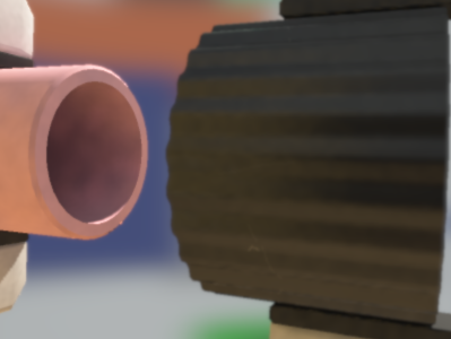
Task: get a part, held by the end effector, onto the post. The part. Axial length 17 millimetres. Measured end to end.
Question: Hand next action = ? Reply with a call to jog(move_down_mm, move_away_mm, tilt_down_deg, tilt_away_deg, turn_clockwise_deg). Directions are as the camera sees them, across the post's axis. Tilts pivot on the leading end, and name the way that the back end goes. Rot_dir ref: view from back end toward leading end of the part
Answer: jog(-0.2, -0.4, 0, 0, 0)
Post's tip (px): (101, 152)
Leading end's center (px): (233, 159)
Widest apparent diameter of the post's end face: 174 px
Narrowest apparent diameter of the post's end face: 117 px
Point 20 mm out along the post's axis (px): (291, 159)
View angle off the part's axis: 68°
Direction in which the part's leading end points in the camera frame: [-0.94, -0.03, 0.33]
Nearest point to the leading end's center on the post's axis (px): (232, 157)
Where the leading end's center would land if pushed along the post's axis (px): (103, 154)
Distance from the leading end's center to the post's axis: 0.4 mm
